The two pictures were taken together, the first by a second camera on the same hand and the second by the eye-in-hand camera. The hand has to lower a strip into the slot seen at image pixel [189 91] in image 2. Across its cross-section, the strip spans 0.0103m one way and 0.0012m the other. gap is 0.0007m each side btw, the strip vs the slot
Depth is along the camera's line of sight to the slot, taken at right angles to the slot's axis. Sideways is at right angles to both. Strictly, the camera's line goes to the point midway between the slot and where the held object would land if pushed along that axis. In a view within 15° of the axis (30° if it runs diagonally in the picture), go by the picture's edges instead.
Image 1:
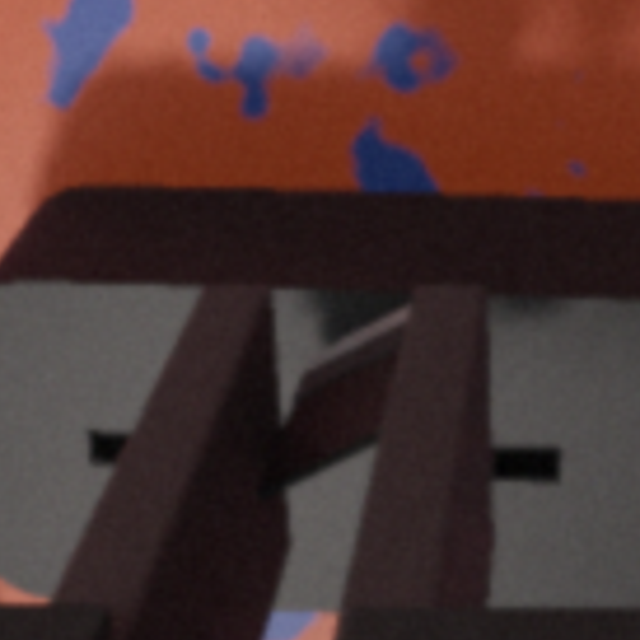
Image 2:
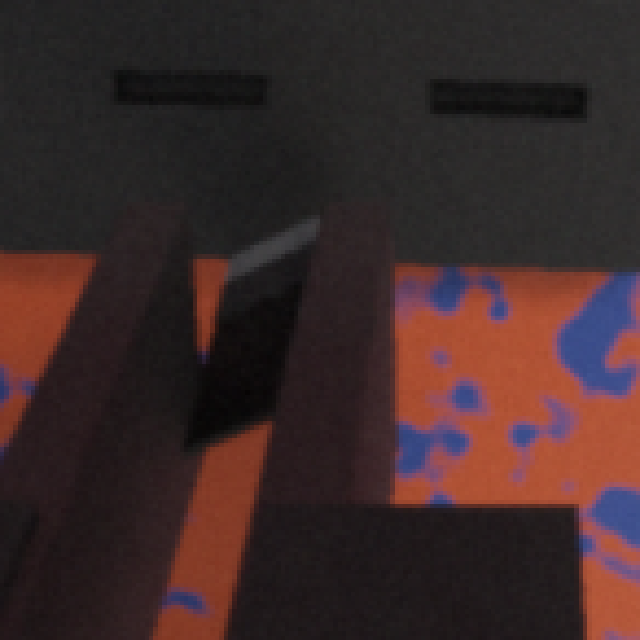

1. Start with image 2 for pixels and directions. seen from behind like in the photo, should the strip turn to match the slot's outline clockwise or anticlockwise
clockwise

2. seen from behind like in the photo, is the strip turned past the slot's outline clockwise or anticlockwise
anticlockwise

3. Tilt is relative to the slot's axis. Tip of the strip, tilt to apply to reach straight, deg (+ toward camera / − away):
-6°

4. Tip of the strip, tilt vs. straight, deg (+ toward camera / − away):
6°

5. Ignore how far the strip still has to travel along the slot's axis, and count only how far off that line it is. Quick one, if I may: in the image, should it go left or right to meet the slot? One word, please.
left

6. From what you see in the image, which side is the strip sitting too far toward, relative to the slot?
The right

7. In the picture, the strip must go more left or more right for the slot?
More left

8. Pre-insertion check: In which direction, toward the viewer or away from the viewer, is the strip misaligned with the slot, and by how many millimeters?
Away from the viewer, 8 mm

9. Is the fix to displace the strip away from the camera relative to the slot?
No

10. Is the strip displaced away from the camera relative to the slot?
Yes

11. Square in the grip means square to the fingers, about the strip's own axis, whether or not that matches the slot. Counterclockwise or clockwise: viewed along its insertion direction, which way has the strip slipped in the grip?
It has slipped counterclockwise in the grip.

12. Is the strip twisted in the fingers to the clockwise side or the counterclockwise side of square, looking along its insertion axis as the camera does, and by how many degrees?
the counterclockwise side, 27 degrees

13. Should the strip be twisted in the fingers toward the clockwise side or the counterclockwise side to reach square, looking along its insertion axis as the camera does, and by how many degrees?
the clockwise side, 27 degrees
